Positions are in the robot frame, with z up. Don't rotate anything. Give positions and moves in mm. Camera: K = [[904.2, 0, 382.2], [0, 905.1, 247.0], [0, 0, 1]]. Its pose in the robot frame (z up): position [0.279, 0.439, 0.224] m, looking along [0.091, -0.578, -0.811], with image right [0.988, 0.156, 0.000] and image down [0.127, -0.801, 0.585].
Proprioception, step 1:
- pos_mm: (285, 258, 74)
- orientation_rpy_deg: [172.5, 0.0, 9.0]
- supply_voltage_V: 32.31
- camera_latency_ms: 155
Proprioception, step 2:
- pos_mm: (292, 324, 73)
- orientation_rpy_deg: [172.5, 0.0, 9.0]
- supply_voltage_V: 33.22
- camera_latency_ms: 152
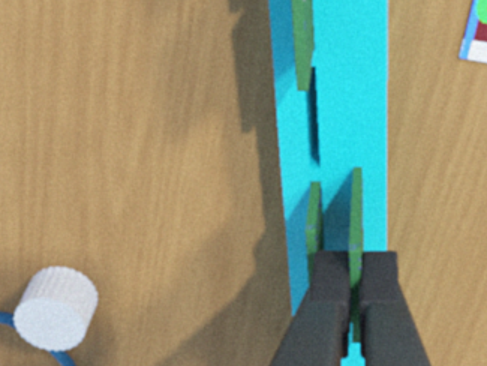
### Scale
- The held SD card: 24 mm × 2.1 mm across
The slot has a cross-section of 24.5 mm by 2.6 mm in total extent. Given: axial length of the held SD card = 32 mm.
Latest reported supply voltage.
33.22 V

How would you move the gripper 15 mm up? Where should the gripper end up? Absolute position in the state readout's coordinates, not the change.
(292, 324, 88)
